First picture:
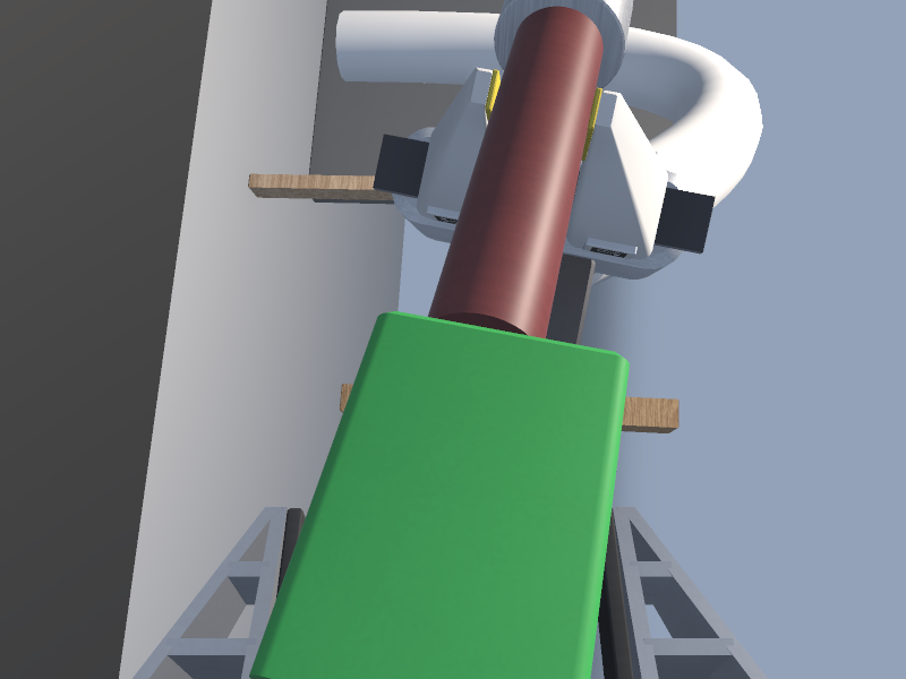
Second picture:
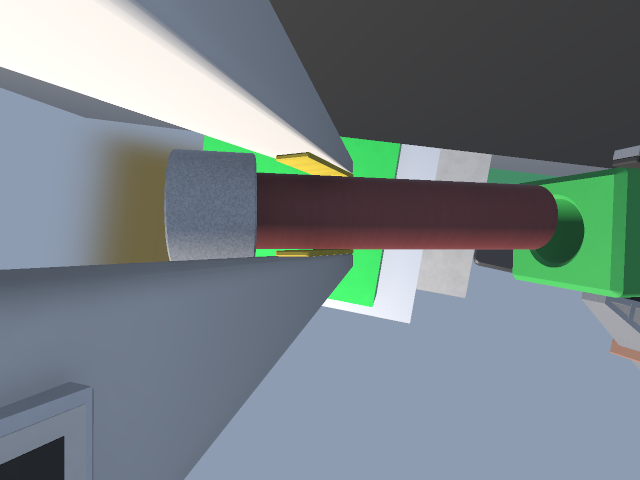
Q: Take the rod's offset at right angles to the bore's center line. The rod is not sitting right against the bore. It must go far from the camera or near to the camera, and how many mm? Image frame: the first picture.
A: Near to the camera, by 2 mm.

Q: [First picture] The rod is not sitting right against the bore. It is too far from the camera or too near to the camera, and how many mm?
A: Too far from the camera, by 2 mm.

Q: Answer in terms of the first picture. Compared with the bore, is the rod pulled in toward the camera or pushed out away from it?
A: Pushed out

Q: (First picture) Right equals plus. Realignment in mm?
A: 4 mm

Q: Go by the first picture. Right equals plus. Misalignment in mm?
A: -4 mm
